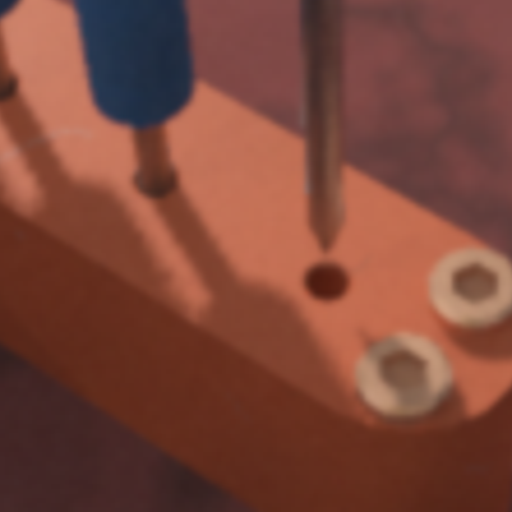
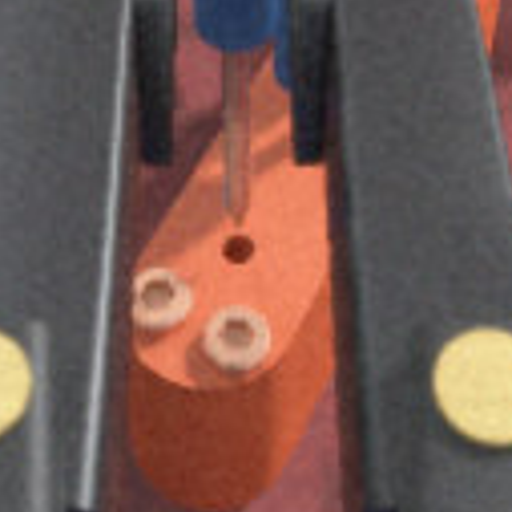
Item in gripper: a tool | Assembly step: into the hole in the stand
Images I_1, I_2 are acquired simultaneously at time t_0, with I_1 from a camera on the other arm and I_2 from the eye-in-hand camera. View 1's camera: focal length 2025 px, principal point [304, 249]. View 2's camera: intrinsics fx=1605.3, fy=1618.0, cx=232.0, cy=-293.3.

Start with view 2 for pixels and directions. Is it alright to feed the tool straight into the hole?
Yes. It's lined up and straight, so push it straight in.
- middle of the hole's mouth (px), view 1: [327, 281]
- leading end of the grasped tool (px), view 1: [326, 252]
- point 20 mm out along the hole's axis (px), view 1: [321, 86]
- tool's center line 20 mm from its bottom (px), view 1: [322, 52]
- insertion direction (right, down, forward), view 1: [0.03, 0.57, 0.82]
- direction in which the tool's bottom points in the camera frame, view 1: [0.02, 0.56, 0.83]
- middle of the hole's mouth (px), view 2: [237, 248]
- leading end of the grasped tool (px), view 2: [238, 228]
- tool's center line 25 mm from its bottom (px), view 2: [236, 49]
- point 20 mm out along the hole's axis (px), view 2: [238, 111]
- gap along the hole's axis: 3.2 mm
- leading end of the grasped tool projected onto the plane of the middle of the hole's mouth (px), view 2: [238, 248]
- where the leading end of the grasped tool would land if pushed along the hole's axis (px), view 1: [327, 281]
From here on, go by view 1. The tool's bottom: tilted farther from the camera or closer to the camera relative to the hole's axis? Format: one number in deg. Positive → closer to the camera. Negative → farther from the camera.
-0.6
